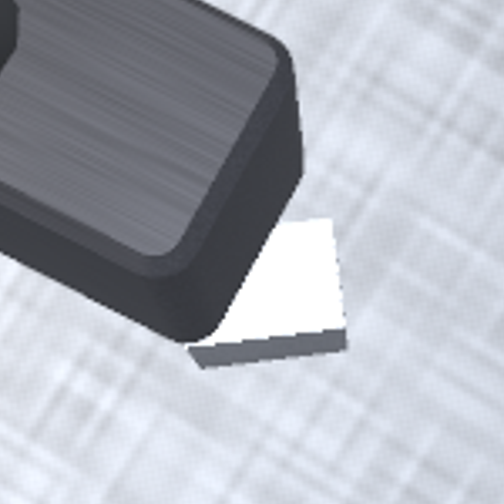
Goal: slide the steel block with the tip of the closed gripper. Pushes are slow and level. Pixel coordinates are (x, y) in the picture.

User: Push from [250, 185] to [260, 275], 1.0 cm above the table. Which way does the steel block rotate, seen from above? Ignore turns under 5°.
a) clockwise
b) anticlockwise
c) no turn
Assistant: c
